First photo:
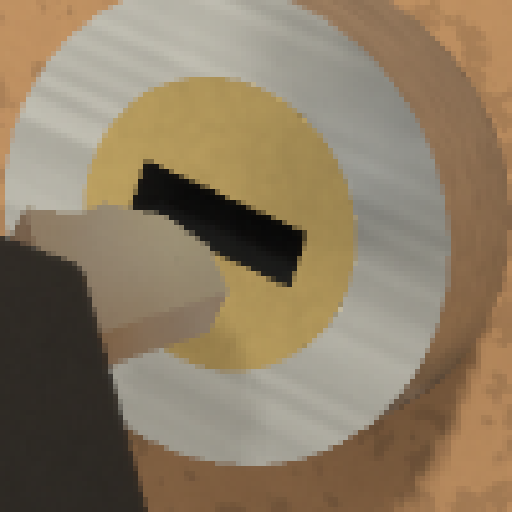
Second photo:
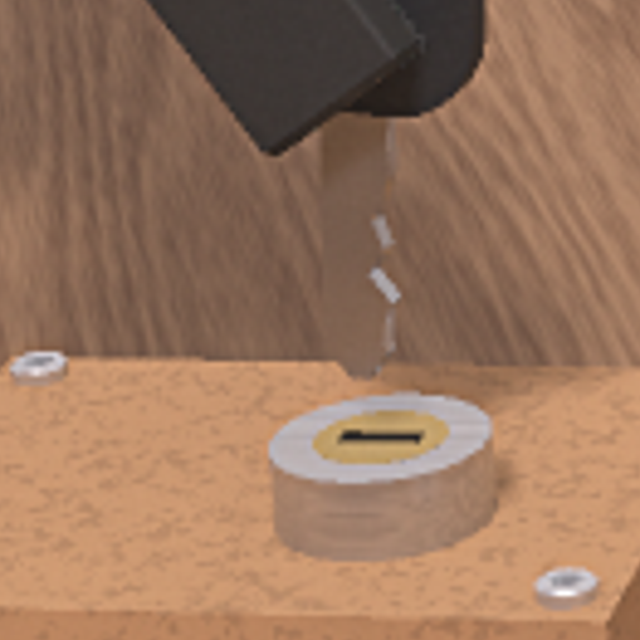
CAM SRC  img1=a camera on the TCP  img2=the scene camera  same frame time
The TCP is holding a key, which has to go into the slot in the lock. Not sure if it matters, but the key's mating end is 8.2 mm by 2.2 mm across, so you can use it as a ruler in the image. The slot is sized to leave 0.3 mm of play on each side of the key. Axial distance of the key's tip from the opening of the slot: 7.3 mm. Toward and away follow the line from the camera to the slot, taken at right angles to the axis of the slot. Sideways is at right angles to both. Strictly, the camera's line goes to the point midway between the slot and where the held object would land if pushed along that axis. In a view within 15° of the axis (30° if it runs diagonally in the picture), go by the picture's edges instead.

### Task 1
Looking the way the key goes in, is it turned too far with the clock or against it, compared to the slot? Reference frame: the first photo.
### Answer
With it
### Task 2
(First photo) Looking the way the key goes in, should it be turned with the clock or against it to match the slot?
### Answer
Against it
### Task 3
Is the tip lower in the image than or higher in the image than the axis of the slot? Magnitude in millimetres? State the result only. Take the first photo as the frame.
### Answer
1 mm lower
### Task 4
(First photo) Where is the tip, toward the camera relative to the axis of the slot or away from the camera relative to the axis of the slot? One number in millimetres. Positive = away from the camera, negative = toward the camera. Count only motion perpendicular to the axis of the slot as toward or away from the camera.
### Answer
-1
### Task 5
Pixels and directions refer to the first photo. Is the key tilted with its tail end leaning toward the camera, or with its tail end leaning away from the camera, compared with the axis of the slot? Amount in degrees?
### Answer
2° away
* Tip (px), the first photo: (176, 250)
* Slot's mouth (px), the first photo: (217, 222)
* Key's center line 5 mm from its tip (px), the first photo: (125, 265)
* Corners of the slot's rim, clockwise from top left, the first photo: (145, 159), (308, 233), (290, 288), (129, 213)
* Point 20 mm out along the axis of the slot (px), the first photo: (28, 296)
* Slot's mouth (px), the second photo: (380, 437)
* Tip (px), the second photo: (365, 374)
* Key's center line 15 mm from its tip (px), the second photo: (362, 242)
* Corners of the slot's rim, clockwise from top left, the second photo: (344, 431), (425, 432), (417, 443), (335, 442)
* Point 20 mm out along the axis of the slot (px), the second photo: (367, 260)
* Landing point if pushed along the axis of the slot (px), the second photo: (369, 438)
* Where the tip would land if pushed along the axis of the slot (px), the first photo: (239, 226)
